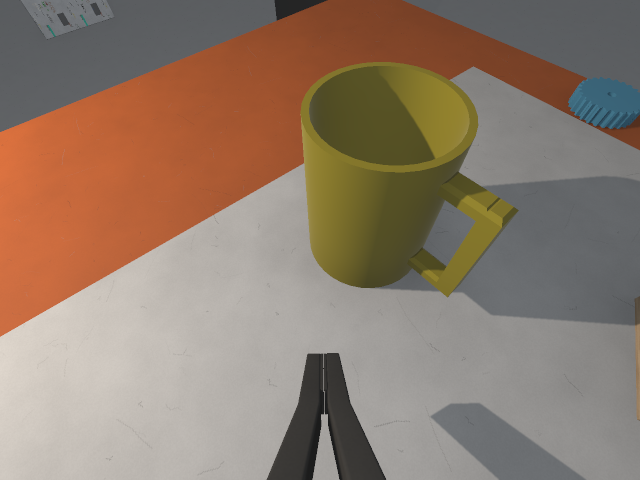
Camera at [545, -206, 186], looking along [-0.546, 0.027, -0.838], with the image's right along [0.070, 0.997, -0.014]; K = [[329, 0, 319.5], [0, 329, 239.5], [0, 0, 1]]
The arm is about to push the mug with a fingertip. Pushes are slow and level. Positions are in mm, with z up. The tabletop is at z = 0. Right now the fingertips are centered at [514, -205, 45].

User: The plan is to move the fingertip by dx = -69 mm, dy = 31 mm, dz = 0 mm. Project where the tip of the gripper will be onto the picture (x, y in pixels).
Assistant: [371, 224]

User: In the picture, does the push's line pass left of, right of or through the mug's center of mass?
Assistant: Through it

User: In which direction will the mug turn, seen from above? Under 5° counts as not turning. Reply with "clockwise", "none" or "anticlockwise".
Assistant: none
